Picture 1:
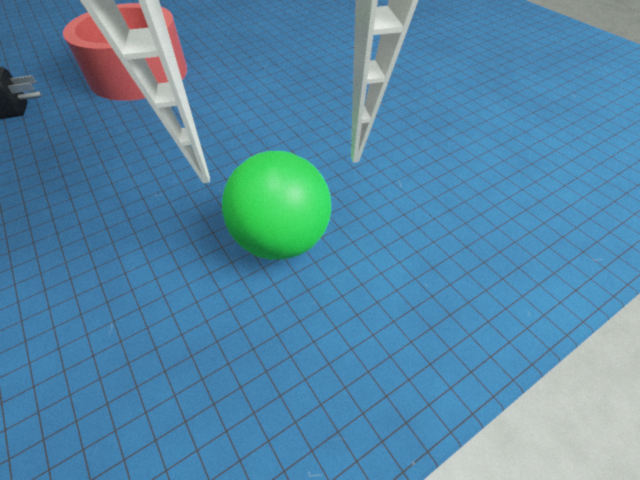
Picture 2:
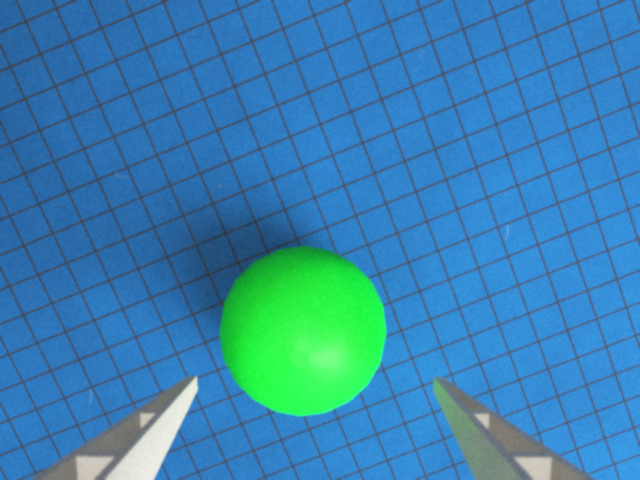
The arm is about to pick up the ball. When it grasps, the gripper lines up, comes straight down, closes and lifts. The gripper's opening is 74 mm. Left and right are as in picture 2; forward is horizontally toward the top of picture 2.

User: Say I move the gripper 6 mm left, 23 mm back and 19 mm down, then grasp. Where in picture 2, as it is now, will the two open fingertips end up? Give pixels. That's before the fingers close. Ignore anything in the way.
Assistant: [198, 420] and [401, 421]

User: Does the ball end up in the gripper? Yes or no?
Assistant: No
